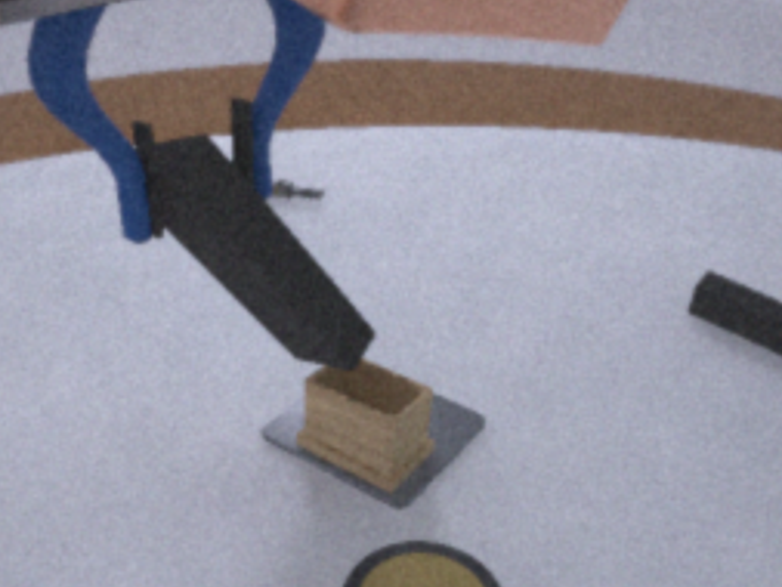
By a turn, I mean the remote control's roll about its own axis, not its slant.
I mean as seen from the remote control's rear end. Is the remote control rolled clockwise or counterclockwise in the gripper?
counterclockwise
